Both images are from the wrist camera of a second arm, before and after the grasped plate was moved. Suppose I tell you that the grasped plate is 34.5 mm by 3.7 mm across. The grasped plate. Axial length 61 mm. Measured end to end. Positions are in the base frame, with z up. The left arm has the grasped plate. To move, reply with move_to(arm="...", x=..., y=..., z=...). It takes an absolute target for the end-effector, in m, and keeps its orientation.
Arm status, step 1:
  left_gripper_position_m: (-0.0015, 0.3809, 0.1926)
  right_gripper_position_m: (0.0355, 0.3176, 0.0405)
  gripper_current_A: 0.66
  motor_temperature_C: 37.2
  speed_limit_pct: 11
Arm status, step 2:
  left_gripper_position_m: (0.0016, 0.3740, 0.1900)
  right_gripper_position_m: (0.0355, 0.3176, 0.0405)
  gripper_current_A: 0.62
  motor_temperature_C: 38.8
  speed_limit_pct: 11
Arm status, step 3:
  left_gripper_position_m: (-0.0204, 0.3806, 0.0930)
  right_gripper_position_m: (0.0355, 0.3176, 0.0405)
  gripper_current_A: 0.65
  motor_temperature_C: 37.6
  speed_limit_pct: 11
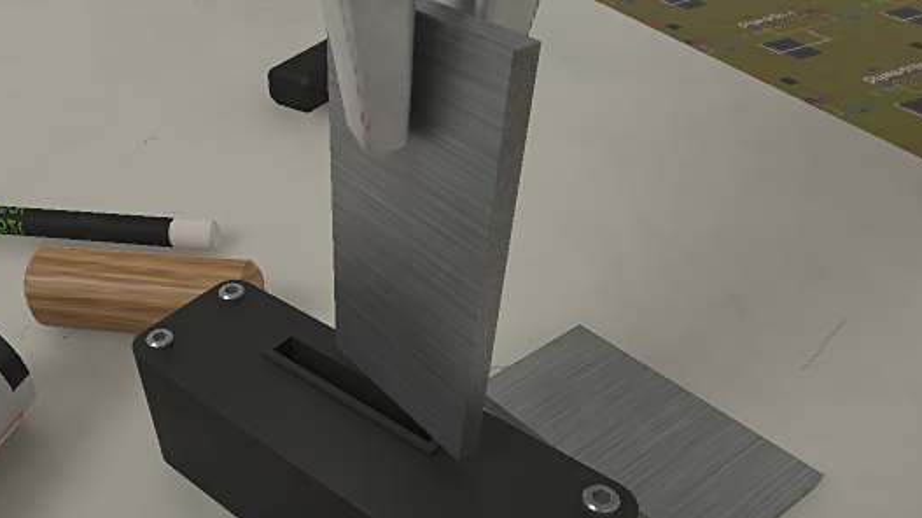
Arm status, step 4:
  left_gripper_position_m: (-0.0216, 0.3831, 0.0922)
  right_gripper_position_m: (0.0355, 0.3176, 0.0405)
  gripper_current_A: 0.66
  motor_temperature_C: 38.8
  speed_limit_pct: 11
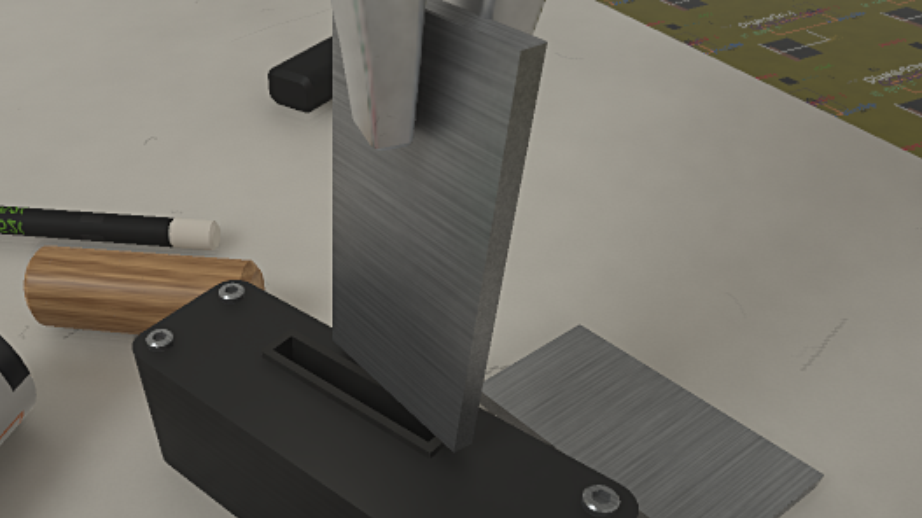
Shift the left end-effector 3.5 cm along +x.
move_to(arm="left", x=0.0134, y=0.3831, z=0.0922)
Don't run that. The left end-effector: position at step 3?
(-0.0204, 0.3806, 0.0930)
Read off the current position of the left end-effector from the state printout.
(-0.0216, 0.3831, 0.0922)
